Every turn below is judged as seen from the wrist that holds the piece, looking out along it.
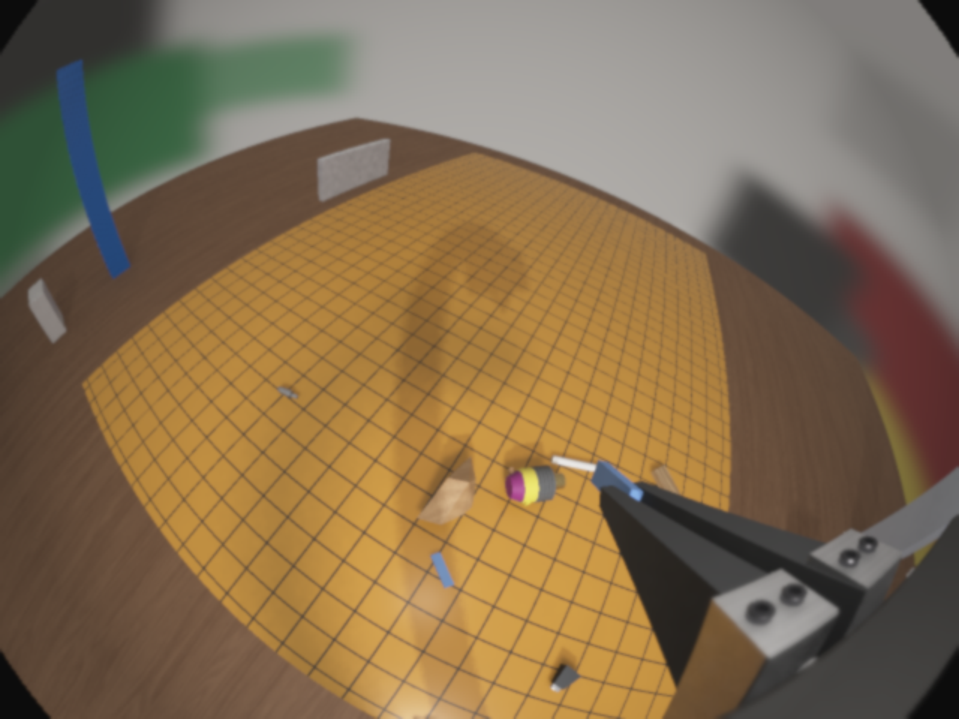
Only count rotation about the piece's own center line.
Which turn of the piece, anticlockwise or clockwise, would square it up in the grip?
anticlockwise
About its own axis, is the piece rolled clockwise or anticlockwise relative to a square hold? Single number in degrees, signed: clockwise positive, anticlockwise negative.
18
